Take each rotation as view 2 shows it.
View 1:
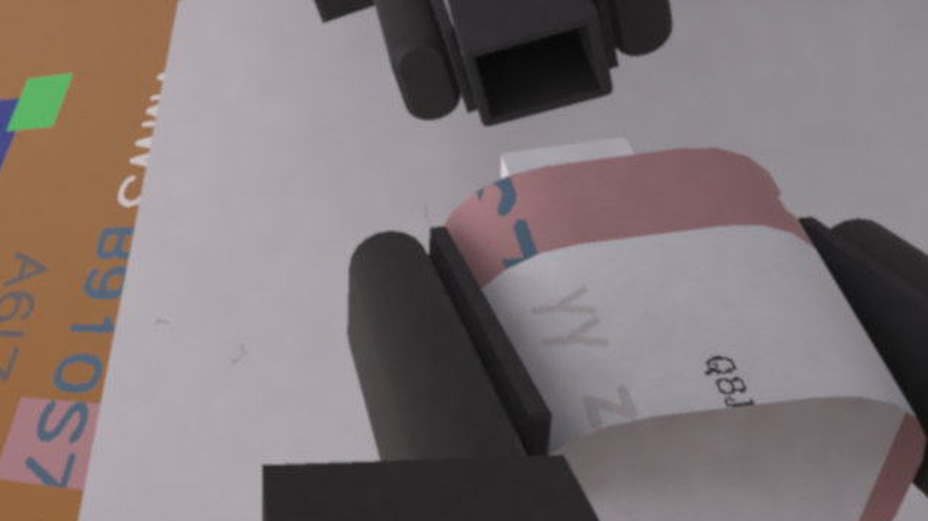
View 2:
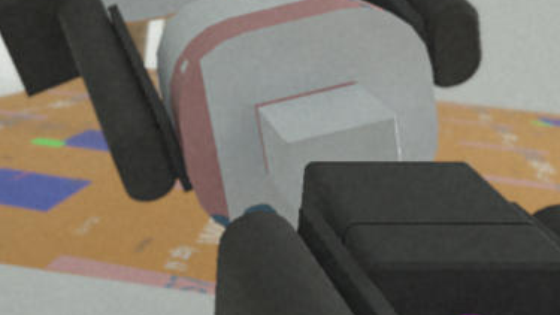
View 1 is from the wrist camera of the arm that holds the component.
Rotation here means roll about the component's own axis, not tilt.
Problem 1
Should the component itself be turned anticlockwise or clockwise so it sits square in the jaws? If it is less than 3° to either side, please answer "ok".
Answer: Anticlockwise
